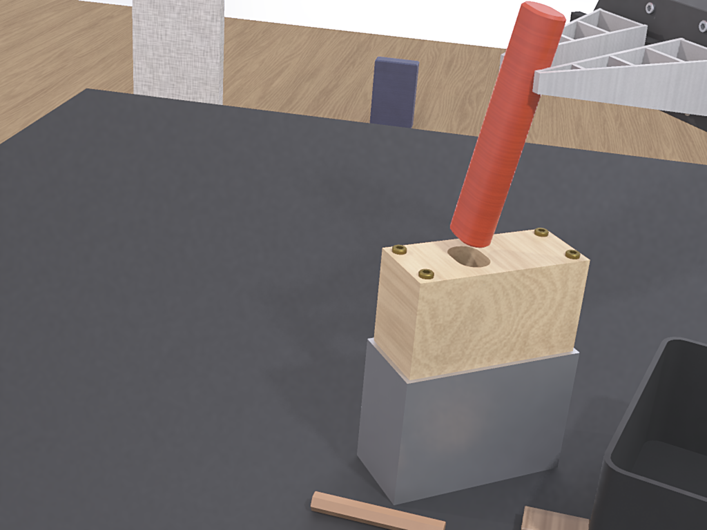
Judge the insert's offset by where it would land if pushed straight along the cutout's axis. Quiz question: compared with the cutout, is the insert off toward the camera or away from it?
Away from it

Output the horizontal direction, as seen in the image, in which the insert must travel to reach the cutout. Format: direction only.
right

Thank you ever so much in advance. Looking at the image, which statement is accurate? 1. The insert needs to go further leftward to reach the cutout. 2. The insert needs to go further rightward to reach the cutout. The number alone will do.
2

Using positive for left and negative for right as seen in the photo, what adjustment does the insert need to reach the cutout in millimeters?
-0.9 mm

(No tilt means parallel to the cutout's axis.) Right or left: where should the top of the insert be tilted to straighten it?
left

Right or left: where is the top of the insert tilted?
right
